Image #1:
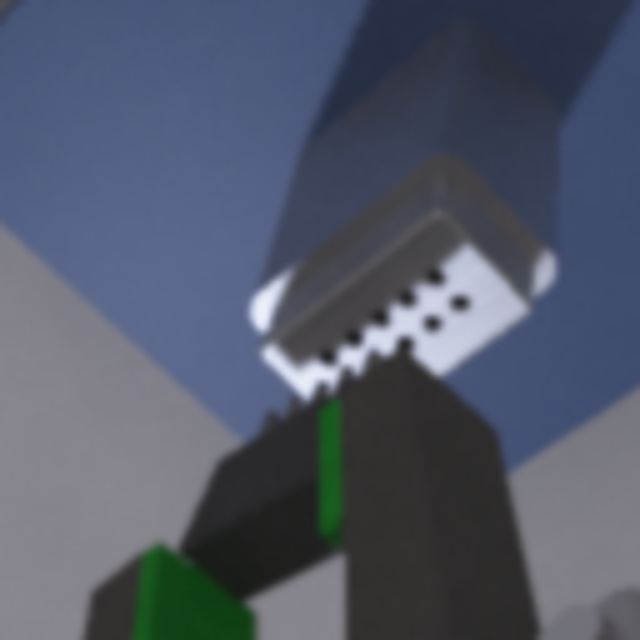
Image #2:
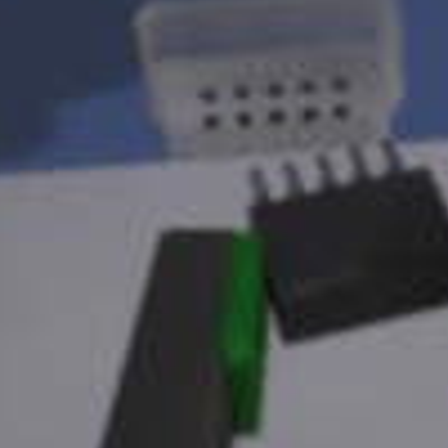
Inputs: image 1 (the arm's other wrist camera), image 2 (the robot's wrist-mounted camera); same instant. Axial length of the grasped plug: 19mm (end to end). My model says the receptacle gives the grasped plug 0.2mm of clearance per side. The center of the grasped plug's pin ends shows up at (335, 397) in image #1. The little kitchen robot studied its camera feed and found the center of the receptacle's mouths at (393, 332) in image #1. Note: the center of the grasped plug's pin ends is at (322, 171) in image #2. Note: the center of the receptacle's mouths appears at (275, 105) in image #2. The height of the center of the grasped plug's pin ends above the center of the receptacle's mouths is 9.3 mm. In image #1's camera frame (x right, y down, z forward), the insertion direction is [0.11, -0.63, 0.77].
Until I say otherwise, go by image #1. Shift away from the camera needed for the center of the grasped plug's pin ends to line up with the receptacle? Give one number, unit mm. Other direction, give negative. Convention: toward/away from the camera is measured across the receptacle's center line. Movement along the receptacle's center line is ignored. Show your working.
Image #1: leading end at (335, 397), receptacle at (393, 332)
Image #2: leading end at (322, 171), receptacle at (275, 105)
Let g be the gap along the axis, d the offset away from image #1's camera, and s the offset to the right in image #1
s ≈ -4.1 mm
In image #1 it looks 6.8 mm out along the axis: 0.53 g + 0.85 d + 0.02 s = 6.8
In image #2 it looks 7.0 mm out along the axis: 0.62 g - 0.51 d - 0.6 s = 7.0
Solving: g = 9.2 mm, d = 2.3 mm
Answer: -2.3
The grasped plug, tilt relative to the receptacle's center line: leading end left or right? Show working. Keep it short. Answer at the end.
Leading end at (335, 397)
10 mm back along its center line: (306, 471)
If it were straight, that would be at (322, 460)
The difference has a component of 14.1 px left
At about 11.3 px/mm, that's 14.1 / 11.3 = 1.2 mm
Its back end leans asin(1.2 / 10) = 7° that way, so its leading end points right
Answer: Right
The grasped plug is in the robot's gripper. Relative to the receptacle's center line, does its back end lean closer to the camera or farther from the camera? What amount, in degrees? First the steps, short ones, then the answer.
Leading end at (335, 397)
10 mm back along its center line: (306, 471)
If it were straight, that would be at (322, 460)
The difference has a component of 15.1 px farther from the camera
At about 9.06 px/mm, that's 15.1 / 9.06 = 1.7 mm
Its back end leans asin(1.7 / 10) = 10° that way, so its leading end points closer to the camera
Answer: 10° farther
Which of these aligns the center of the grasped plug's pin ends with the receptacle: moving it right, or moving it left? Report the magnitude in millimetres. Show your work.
Leading end at (335, 397), receptacle at (393, 332)
Gap along the axis ≈ 9.3 mm
Pushed straight in, it lands at (347, 344)
Its miss has a component of 42.7 px left
Scale that way ≈ 10.35 px/mm
Offset = 42.7 / 10.35 = 4.1 mm
Answer: 4.1 mm right
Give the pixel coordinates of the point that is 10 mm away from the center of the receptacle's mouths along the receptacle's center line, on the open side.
(383, 389)
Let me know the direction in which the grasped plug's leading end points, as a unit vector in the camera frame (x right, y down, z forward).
[0.26, -0.72, 0.65]
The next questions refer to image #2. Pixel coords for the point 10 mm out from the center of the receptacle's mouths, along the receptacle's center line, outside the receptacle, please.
(278, 166)
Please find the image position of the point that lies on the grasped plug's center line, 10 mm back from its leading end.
(348, 234)
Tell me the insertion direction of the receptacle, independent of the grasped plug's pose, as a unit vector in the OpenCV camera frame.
[-0.10, -0.73, 0.68]
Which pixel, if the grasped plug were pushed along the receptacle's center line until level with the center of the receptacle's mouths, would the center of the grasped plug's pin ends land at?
(318, 115)
